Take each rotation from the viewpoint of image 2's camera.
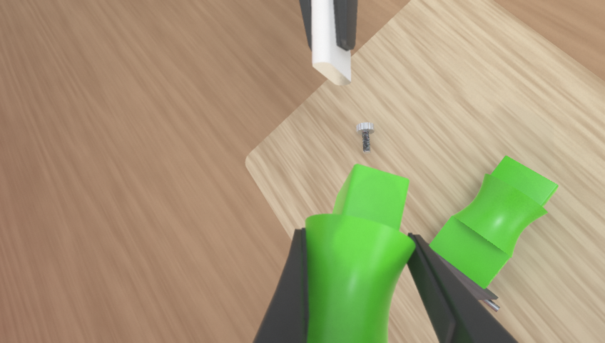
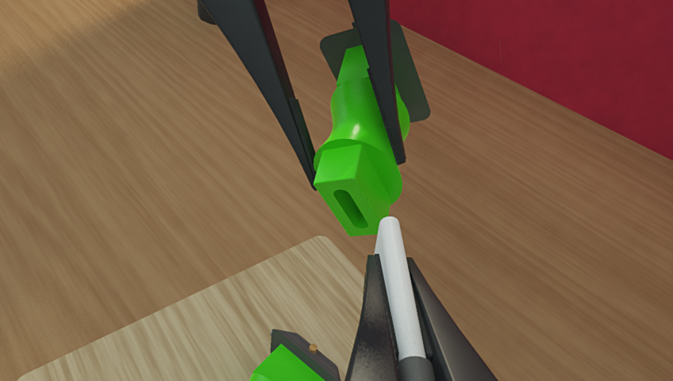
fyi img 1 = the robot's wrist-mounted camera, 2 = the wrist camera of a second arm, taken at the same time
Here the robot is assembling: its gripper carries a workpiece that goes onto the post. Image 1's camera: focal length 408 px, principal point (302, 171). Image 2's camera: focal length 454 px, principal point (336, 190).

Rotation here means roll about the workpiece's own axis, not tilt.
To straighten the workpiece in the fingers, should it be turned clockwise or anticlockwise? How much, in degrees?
1.2 degrees clockwise
